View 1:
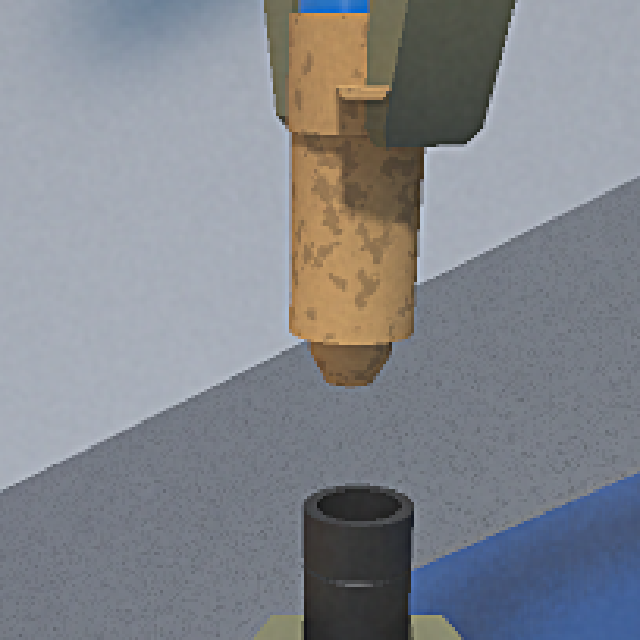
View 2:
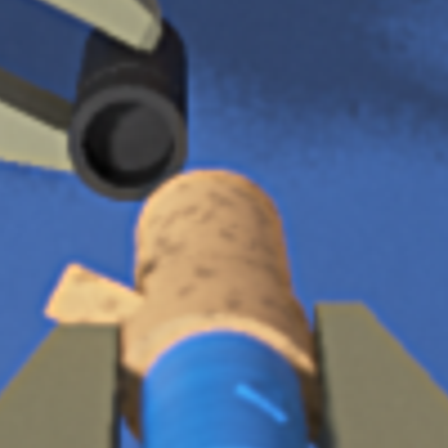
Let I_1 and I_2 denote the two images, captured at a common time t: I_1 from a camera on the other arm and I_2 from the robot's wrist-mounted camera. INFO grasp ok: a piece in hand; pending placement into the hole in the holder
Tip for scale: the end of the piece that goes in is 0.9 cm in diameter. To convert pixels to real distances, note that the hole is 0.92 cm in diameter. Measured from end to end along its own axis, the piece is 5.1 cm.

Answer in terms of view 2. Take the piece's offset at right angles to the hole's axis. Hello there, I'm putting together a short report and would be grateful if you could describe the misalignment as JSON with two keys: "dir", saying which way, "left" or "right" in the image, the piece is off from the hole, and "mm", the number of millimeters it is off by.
{"dir": "right", "mm": 8}
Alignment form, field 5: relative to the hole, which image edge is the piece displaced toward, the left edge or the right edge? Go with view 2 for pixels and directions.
Right edge
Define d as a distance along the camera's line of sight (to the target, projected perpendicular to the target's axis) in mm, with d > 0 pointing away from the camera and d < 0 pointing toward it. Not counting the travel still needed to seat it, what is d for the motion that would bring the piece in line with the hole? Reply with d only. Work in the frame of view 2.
-3
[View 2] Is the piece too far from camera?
Yes
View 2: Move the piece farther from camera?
No
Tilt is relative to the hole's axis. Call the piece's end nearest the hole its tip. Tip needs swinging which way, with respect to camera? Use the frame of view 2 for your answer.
Away from the camera.
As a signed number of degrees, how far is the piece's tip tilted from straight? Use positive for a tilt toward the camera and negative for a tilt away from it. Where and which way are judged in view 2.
+2°
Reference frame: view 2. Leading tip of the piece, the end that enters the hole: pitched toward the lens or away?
Toward the lens
